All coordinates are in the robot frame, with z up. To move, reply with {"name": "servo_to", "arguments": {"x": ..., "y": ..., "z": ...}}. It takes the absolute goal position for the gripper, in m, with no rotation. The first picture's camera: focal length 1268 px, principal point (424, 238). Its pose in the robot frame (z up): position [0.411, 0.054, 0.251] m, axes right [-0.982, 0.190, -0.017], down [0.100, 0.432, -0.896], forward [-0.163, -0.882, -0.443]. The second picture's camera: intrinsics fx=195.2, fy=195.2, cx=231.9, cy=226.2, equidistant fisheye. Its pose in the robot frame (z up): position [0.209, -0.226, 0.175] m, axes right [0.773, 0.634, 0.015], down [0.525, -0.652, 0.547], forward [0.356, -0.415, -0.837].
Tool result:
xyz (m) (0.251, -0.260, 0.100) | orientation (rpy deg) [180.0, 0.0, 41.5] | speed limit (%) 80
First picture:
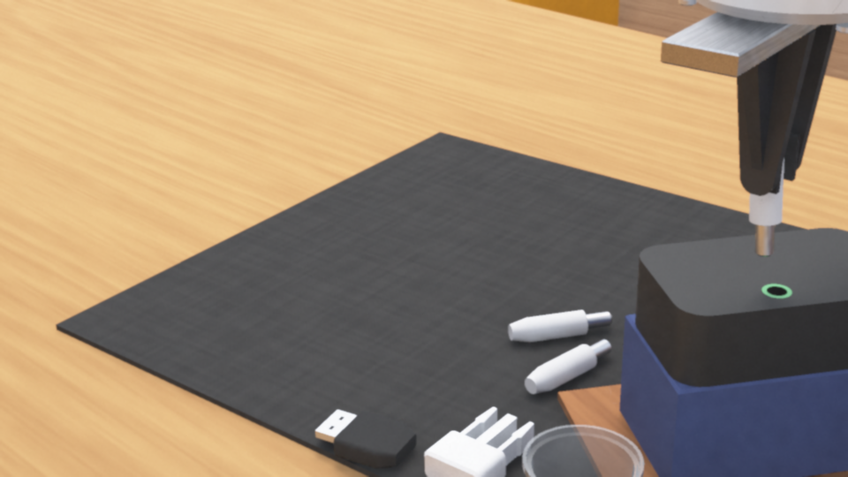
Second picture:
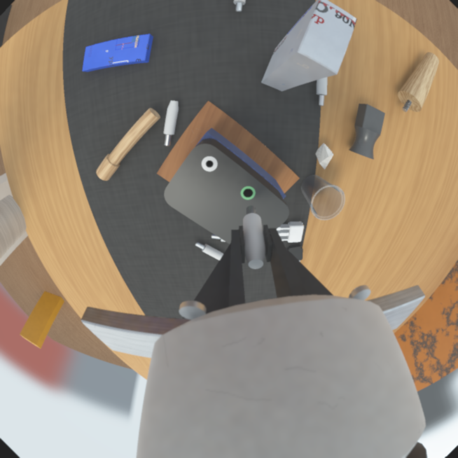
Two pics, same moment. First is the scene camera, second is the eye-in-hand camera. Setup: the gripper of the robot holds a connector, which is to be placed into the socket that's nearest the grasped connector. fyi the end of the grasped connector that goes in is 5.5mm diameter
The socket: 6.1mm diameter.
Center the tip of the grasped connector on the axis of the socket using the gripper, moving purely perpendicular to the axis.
{"name": "servo_to", "arguments": {"x": 0.247, "y": -0.257, "z": 0.100}}
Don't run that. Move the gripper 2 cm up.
{"name": "servo_to", "arguments": {"x": 0.251, "y": -0.260, "z": 0.120}}
